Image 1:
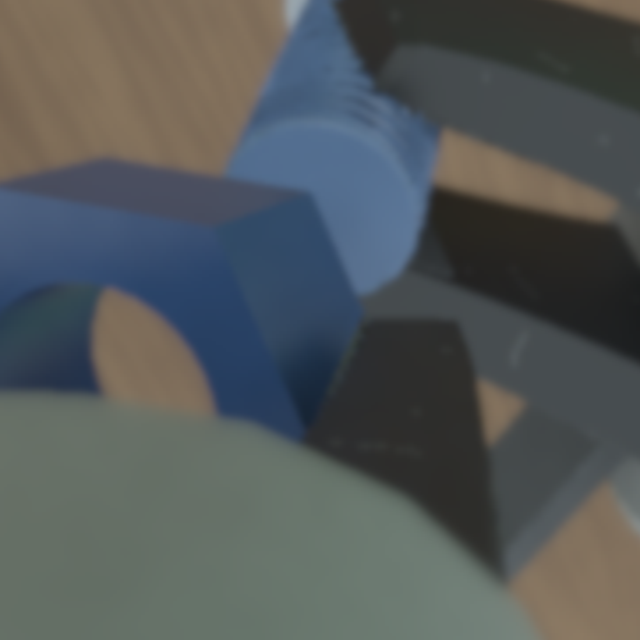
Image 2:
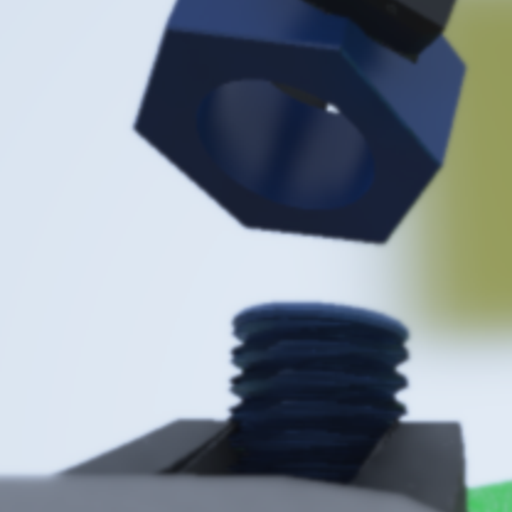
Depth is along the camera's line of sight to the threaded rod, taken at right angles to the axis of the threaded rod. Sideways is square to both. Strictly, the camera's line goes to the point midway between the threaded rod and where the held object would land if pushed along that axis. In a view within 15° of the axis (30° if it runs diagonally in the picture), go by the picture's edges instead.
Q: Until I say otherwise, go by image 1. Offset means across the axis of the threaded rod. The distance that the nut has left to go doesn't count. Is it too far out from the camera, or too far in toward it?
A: Too far out from the camera, 5.3 mm.
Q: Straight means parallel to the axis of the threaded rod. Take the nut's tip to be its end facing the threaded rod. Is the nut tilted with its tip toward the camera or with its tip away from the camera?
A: It's tilted 10° with its tip away from the camera.
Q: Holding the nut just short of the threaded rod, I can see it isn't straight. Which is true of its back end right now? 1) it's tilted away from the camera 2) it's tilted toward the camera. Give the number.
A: 2
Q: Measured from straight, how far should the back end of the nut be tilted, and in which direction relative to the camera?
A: 10°, away from the camera
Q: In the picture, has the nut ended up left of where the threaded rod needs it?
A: Yes
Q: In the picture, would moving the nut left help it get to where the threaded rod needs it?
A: No
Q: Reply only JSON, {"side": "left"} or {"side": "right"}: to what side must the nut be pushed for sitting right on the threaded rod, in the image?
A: {"side": "right"}
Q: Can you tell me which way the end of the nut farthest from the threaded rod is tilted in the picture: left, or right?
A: Left
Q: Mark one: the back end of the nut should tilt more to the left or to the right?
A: right
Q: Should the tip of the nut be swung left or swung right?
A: It should be swung left.
